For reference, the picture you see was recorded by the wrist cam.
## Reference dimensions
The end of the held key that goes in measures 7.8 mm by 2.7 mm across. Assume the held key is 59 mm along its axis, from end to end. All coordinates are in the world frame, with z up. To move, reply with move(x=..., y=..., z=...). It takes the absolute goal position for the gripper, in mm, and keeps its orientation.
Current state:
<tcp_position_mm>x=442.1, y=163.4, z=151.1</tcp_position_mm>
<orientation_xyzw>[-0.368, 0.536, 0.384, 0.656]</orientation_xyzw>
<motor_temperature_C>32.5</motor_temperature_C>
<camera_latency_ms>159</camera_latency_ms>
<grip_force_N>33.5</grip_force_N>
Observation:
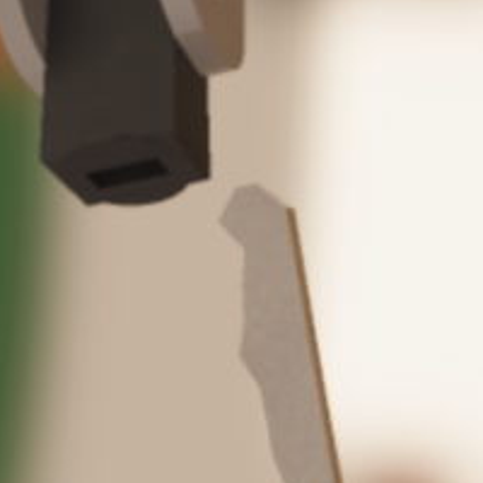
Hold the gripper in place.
move(x=442.1, y=163.4, z=151.1)
